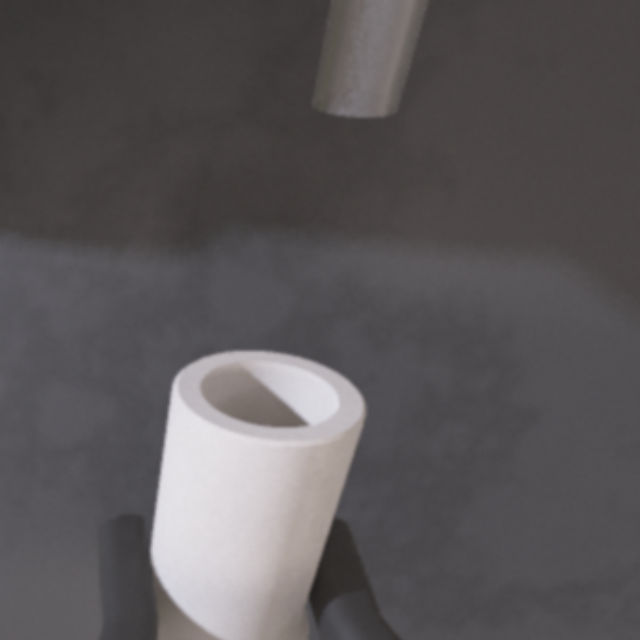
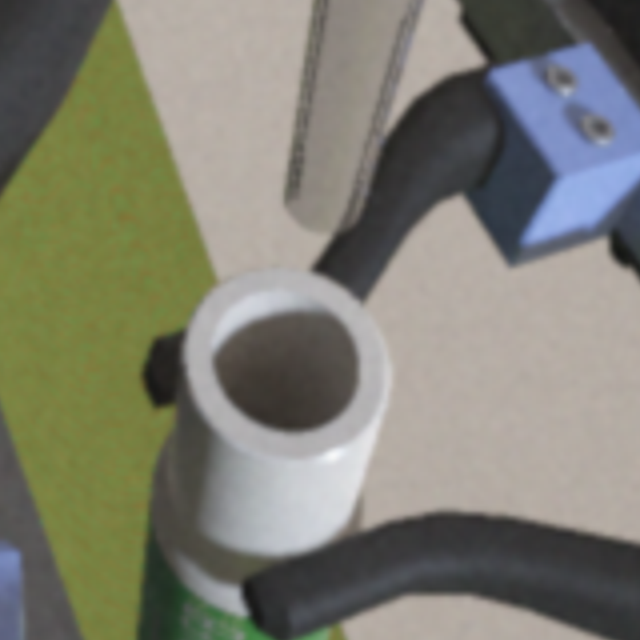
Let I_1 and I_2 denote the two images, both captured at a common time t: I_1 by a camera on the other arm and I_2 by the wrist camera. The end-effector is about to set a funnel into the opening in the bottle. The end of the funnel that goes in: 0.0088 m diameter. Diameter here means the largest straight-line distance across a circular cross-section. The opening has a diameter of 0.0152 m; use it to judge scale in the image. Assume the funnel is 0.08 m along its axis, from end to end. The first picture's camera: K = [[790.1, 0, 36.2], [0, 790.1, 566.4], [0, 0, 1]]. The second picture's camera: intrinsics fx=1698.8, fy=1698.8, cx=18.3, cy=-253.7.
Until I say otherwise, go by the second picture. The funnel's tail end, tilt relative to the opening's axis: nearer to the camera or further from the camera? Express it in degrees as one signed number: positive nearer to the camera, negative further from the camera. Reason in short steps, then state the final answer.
Tip at (322, 199)
20 mm back along its center line: (350, 75)
If it were straight, that would be at (348, 74)
The difference has a component of 0.4 px nearer to the camera
At about 9.95 px/mm, that's 0.4 / 9.95 = 0.0 mm
Its tail end leans asin(0.0 / 20) = 0° that way
Answer: 0
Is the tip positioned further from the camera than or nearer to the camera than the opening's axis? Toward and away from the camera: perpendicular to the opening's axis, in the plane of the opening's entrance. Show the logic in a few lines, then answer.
The second picture: tip at (322, 199), opening at (285, 360)
The first picture: tip at (353, 107), opening at (268, 392)
Let g be the gap along the axis, d the offset away from the second picture's camera, and s the offset to the right in the second picture
s ≈ 0.2 mm
In the second picture it looks 14.3 mm out along the axis: 0.44 g + 0.9 d = 14.3
In the first picture it looks 24.8 mm out along the axis: 0.89 g - 0.16 d - 0.43 s = 24.8
Solving: g = 28.3 mm, d = 2.0 mm
Answer: Further
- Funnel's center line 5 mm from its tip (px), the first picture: (369, 39)
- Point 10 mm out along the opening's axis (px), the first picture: (287, 306)
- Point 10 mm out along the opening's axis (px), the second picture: (295, 314)
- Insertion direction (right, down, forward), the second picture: [0.02, 0.71, 0.71]
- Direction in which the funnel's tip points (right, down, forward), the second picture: [0.01, 0.70, 0.71]
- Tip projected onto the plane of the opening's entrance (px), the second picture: (291, 342)
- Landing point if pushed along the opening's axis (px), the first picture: (284, 398)
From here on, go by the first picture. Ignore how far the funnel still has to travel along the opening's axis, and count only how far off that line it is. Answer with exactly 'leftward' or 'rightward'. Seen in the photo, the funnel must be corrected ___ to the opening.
leftward
